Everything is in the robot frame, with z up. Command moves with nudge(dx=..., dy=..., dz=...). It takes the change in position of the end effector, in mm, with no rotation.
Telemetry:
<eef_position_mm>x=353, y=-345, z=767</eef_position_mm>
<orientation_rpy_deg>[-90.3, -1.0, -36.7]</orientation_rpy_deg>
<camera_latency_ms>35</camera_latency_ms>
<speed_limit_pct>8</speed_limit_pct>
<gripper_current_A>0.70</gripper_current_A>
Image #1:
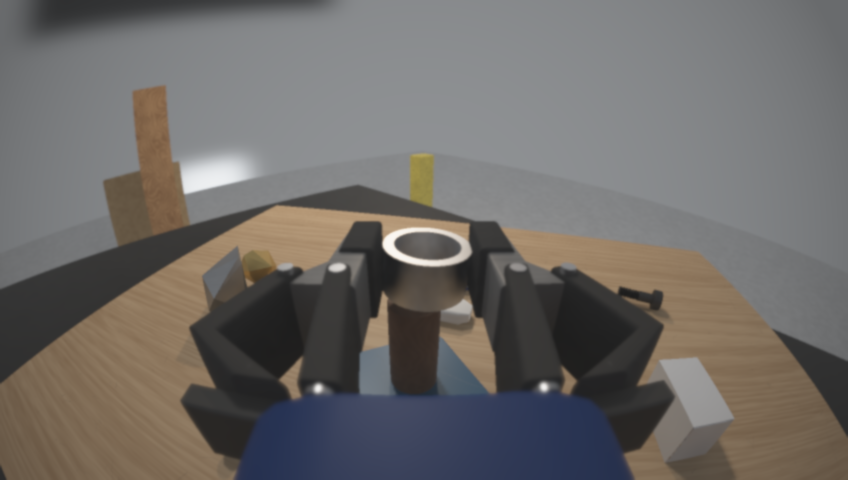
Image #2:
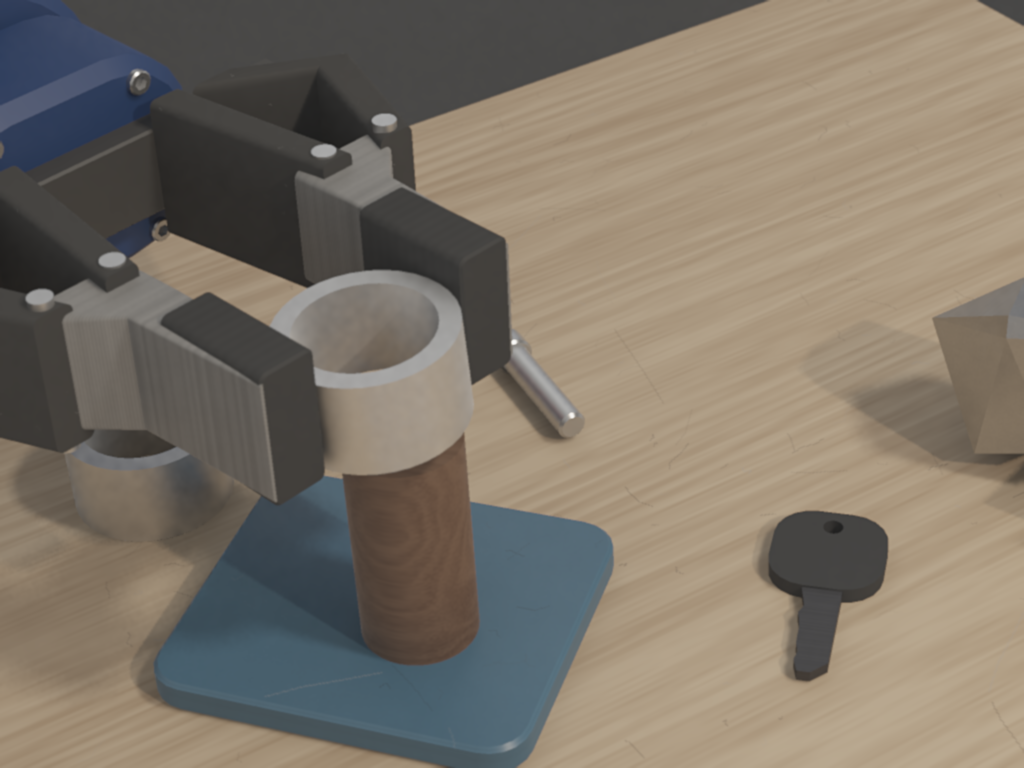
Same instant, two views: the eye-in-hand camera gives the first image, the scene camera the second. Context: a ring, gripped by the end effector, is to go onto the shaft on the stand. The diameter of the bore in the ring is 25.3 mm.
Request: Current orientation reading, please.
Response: [-90.3, -1.0, -36.7]
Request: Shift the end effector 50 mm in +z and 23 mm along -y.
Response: nudge(dx=0, dy=-23, dz=50)
